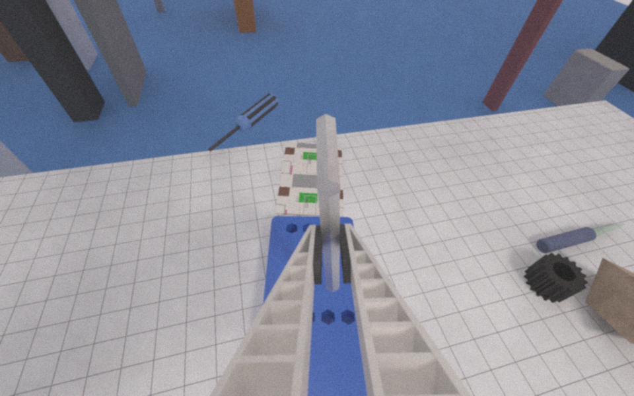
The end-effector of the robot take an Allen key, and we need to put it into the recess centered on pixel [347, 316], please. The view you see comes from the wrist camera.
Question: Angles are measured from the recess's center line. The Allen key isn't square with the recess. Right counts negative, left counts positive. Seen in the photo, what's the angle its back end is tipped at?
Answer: 5°
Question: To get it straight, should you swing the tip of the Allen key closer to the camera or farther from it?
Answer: closer
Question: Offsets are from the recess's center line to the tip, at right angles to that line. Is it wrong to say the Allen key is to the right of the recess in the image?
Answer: Yes
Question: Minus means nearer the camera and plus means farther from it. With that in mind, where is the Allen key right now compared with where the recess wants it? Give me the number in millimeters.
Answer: +4.2 mm
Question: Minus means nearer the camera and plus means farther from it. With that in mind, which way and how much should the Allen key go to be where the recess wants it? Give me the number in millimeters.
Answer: -4.2 mm
